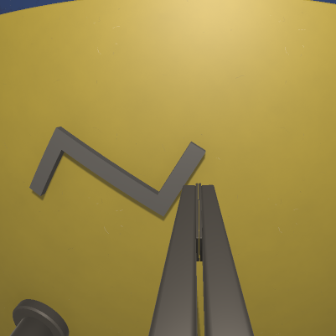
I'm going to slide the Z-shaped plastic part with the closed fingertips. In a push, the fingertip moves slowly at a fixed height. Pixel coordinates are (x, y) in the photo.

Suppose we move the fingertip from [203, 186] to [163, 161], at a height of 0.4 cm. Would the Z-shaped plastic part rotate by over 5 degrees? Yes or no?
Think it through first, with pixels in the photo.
In the photo, it goes mostly left.
The center of mass is at [109, 171].
The push's line passes above the center of mass.
Pushing left, above the center of mass, turns it counterclockwise.
Answer: Yes
